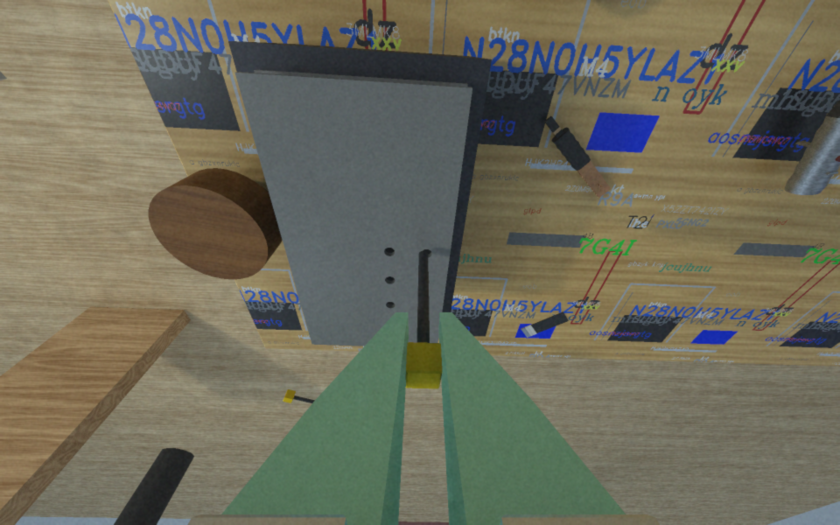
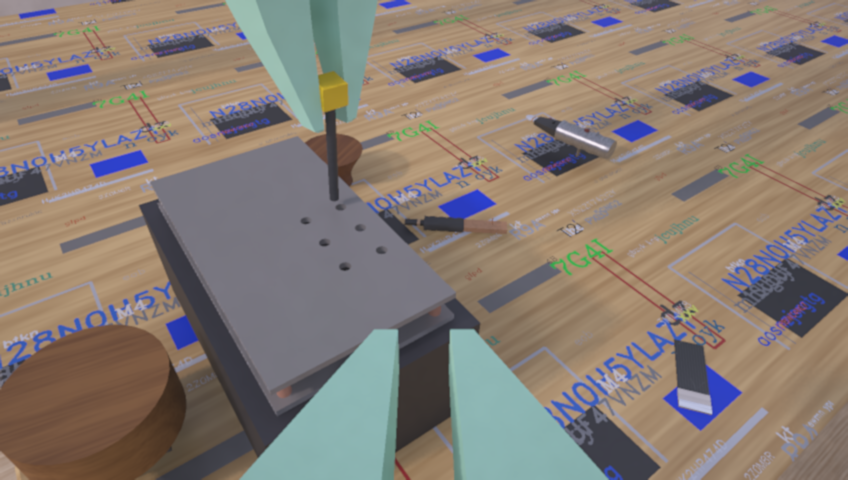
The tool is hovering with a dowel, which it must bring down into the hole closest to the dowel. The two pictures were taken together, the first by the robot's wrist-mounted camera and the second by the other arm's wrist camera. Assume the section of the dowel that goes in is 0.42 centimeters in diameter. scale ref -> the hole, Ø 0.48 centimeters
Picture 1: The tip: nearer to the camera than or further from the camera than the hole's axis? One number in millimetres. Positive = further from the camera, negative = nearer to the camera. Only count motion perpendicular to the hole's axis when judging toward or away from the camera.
-2.5
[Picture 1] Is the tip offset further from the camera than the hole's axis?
no
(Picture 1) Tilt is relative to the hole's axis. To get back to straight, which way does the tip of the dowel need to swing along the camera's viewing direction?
Away from the camera
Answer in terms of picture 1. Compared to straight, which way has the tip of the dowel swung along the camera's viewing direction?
Toward the camera
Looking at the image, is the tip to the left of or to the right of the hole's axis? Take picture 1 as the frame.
left
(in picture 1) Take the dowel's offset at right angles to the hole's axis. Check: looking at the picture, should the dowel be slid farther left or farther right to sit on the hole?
Farther right
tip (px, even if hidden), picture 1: (423, 253)
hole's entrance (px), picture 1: (426, 253)
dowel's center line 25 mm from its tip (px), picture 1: (423, 296)
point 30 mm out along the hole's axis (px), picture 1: (427, 299)
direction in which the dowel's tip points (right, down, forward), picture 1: [0.00, -0.67, 0.75]
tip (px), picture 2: (334, 199)
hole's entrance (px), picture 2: (340, 207)
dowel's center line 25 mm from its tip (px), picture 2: (332, 152)
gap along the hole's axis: 3.6 mm
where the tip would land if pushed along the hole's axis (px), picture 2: (335, 205)
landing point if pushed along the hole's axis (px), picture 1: (423, 249)
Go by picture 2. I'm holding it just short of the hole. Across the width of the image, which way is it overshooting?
To the left.
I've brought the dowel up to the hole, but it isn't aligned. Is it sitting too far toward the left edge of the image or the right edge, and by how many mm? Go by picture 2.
The left edge, 2.4 mm
